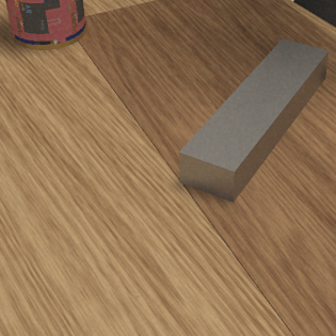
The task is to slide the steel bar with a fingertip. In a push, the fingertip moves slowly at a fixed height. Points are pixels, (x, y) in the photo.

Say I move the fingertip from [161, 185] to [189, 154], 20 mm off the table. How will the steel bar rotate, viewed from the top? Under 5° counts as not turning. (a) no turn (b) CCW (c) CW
a
